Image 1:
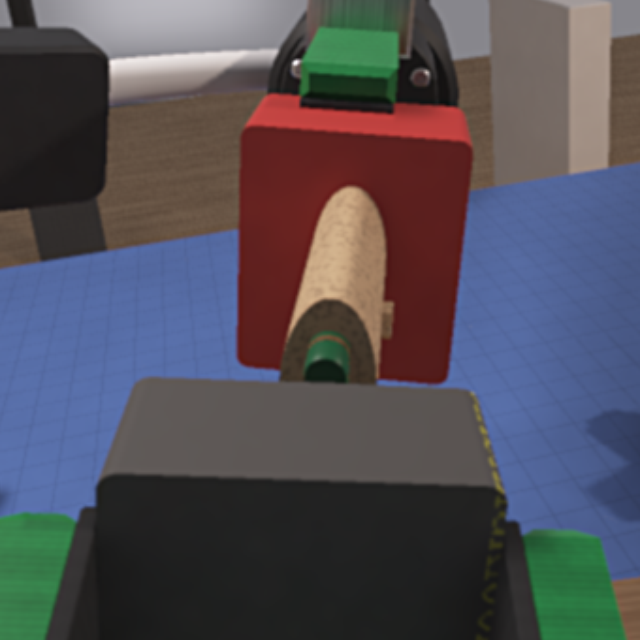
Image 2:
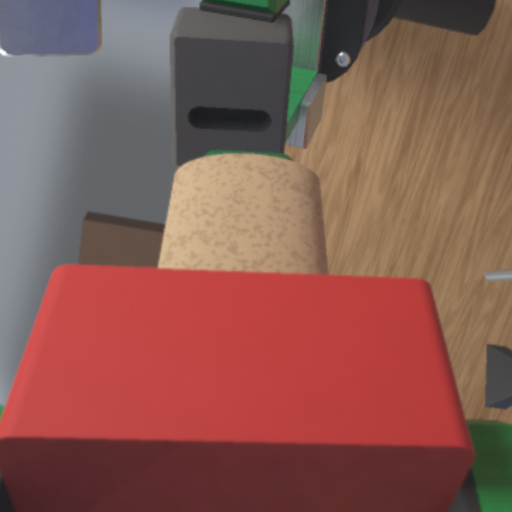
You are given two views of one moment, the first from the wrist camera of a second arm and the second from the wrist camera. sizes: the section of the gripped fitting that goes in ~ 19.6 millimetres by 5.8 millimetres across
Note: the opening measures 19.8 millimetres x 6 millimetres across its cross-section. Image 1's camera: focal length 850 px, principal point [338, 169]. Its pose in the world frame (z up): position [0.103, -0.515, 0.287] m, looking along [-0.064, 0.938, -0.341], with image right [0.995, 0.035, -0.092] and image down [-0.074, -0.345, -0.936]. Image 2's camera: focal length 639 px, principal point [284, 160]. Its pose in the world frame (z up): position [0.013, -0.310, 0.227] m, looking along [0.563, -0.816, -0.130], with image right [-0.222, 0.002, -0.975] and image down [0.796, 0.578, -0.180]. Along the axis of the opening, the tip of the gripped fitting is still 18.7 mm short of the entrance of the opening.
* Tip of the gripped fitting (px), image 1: [322, 419]
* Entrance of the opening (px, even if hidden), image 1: [328, 485]
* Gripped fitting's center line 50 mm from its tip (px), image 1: [348, 260]
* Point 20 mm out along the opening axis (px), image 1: [327, 382]
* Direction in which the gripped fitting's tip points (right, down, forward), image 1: [-0.08, 0.32, -0.94]
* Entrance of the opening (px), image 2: [229, 119]
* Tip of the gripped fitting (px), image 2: [248, 161]
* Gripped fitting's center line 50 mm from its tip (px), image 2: [240, 367]
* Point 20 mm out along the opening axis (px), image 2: [224, 165]
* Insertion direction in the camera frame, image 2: [-0.02, -0.54, 0.84]
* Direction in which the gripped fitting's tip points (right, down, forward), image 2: [-0.02, -0.62, 0.79]
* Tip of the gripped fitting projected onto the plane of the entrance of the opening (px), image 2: [250, 119]
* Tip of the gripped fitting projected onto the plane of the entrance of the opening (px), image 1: [322, 521]
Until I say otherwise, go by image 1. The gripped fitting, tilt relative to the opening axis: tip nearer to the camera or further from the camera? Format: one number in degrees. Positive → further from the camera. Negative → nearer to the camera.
-1
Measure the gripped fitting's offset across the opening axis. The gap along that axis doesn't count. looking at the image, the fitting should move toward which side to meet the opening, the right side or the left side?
the right side
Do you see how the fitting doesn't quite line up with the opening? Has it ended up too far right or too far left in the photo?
It's ended up too far left.
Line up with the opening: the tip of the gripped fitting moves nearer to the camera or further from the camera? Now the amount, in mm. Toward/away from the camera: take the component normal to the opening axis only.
Nearer, 4.9 mm
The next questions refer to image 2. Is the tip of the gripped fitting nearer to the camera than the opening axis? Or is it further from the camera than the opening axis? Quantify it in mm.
Nearer, 0.5 mm
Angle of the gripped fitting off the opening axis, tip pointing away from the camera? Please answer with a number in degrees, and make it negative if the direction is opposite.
-6
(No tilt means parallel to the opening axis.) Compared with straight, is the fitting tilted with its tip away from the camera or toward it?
It's tilted with its tip toward the camera.
